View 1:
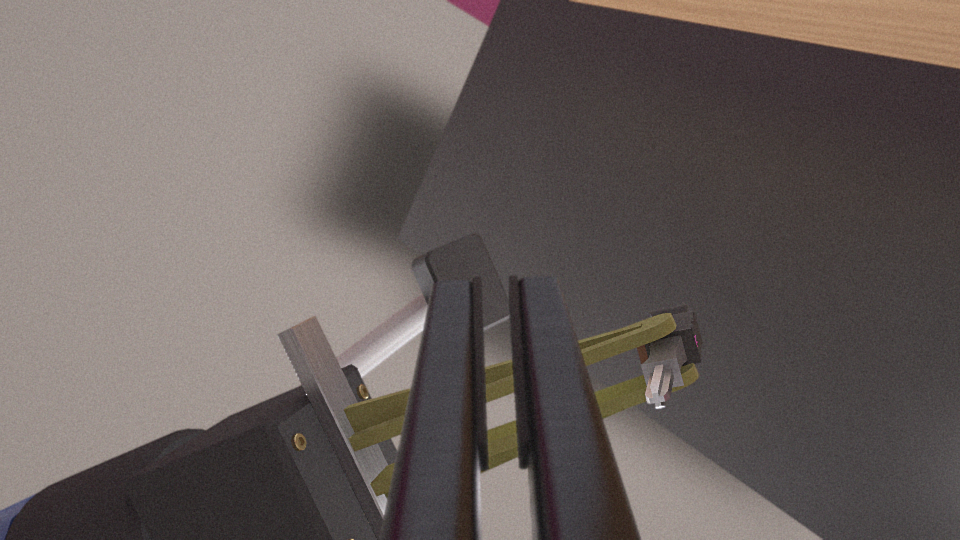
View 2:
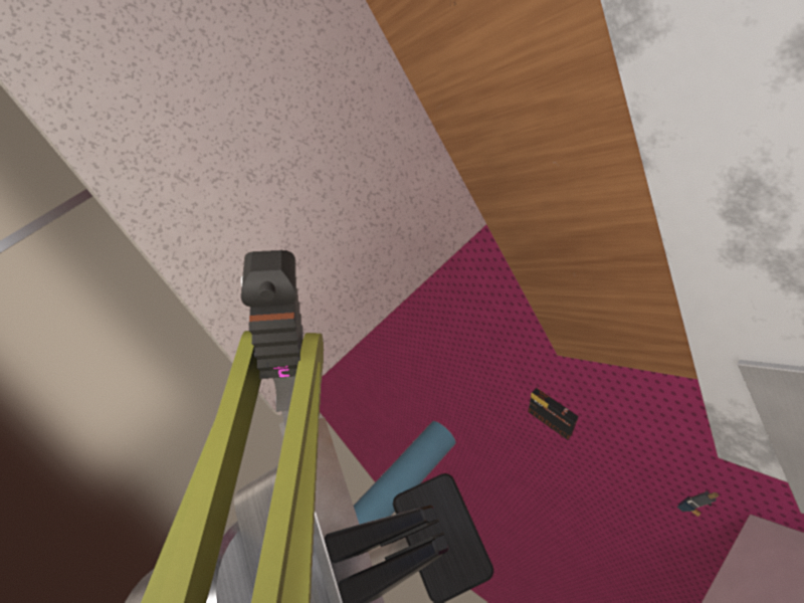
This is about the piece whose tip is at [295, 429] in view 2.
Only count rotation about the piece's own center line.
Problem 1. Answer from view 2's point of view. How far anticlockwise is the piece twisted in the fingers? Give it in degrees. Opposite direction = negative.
+9

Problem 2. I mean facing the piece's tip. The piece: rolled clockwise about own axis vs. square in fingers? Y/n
Yes
